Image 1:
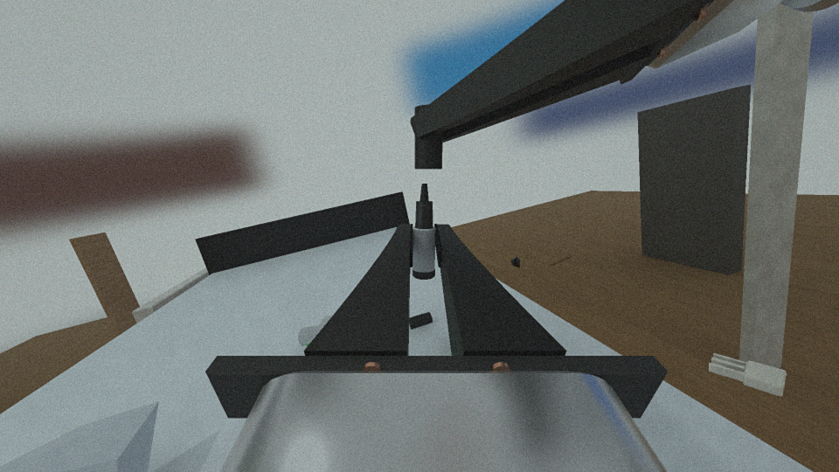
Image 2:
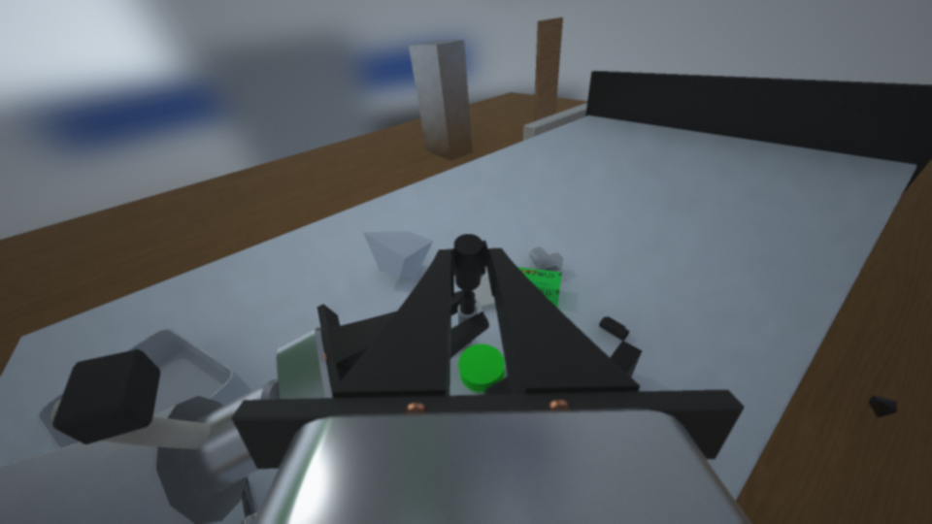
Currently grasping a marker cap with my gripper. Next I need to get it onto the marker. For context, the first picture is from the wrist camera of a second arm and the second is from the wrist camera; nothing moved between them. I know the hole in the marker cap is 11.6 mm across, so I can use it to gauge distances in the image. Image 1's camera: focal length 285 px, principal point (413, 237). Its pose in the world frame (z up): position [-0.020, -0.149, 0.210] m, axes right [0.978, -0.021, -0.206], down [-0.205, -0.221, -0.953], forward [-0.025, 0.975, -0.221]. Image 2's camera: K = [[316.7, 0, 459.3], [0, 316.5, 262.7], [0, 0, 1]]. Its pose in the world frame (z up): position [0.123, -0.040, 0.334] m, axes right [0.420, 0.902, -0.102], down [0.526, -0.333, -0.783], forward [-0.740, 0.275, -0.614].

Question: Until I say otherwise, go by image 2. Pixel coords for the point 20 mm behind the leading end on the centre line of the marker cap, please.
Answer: (468, 258)
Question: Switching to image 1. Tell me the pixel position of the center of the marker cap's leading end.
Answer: (428, 169)
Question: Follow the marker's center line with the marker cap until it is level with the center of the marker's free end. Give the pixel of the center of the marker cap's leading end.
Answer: (428, 183)
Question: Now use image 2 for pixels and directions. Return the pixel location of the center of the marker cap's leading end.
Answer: (468, 281)
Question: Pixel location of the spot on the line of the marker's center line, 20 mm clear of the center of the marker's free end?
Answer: (468, 264)
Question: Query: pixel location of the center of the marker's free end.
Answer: (467, 286)
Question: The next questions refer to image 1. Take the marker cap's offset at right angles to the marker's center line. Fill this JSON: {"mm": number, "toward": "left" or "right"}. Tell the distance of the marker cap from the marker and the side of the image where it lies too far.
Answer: {"mm": 2, "toward": "right"}
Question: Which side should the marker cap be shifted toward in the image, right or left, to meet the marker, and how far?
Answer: Left, 2 mm
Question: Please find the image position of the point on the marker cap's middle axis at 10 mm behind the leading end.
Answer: (428, 150)
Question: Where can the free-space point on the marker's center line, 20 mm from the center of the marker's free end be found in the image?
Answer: (424, 146)
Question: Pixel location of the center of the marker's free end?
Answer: (424, 183)
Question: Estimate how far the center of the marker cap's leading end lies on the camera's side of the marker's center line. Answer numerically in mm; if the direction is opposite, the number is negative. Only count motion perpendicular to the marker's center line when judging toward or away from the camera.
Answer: +1
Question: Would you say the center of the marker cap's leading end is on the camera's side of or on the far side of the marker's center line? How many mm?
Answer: 1 mm to the camera's side
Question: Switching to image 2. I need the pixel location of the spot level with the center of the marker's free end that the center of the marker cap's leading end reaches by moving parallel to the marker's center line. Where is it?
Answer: (467, 289)
